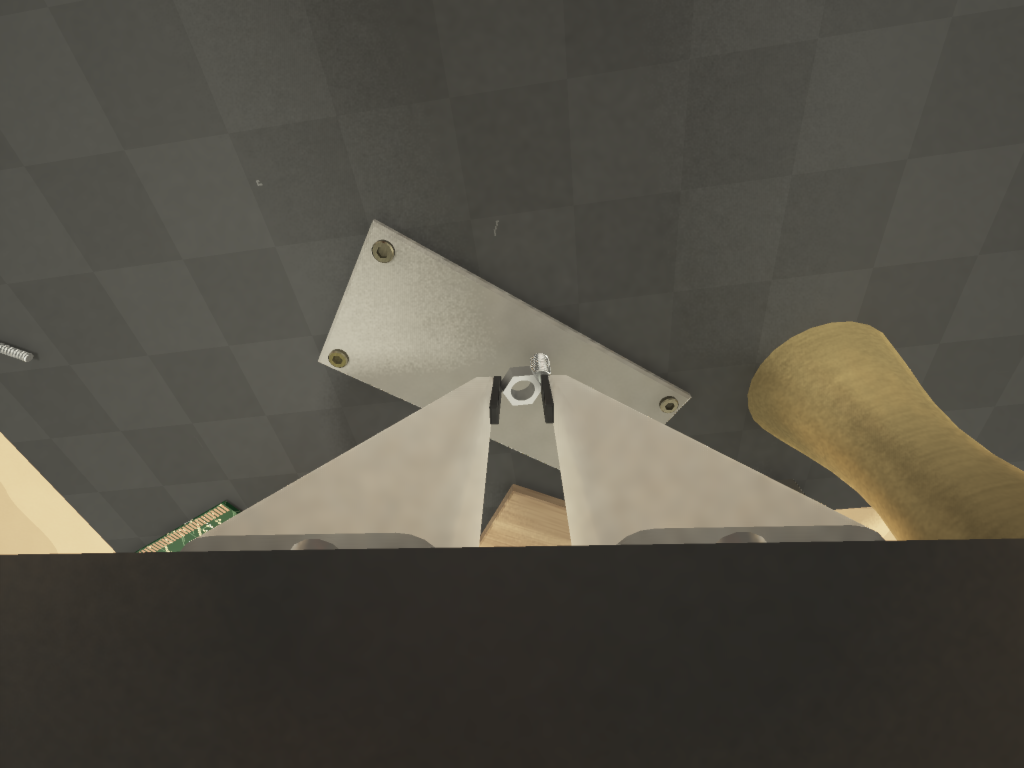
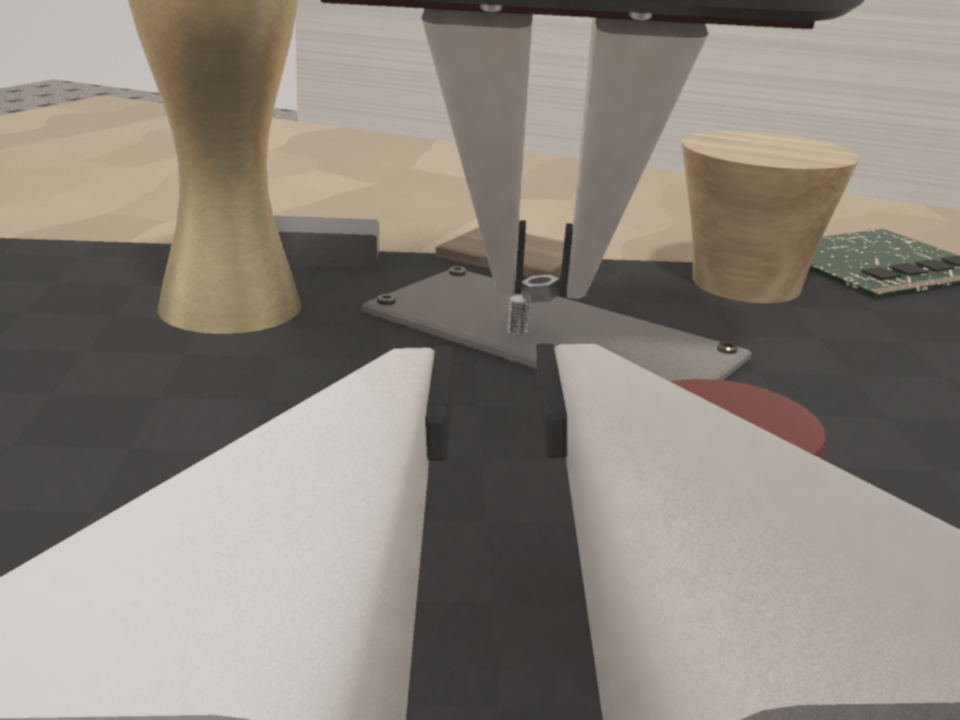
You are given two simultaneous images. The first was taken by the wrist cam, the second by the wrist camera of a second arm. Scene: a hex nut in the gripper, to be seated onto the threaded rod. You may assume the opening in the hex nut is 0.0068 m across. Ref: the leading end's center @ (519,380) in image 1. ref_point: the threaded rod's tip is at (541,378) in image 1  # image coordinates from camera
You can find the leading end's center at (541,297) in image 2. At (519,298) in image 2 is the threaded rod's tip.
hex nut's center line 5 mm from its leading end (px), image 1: (522,390)
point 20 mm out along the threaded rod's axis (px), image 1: (545,421)
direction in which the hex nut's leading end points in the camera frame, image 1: [-0.17, -0.54, 0.82]
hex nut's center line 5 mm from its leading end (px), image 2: (539,280)
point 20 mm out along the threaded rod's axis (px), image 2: (524,232)
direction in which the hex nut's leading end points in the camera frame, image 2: [0.13, 0.92, 0.36]
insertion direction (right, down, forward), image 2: [-0.05, 0.91, 0.40]
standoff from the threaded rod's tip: 0.001 m
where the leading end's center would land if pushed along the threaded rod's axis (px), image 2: (541,300)
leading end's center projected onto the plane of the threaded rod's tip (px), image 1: (519,378)

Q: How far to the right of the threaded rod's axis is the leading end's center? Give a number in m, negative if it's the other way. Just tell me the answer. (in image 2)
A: 0.006

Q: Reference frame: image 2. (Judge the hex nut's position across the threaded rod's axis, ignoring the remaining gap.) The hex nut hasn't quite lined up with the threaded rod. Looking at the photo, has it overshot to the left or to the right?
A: It has overshot to the right.

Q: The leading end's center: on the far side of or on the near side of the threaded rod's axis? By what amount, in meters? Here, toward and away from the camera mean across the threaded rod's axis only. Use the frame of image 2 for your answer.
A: 0.000 m

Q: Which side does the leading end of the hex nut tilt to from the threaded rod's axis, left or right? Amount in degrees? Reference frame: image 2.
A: right, 10 deg

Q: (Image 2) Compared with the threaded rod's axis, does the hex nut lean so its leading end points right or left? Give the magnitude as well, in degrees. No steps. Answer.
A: right, 10 deg
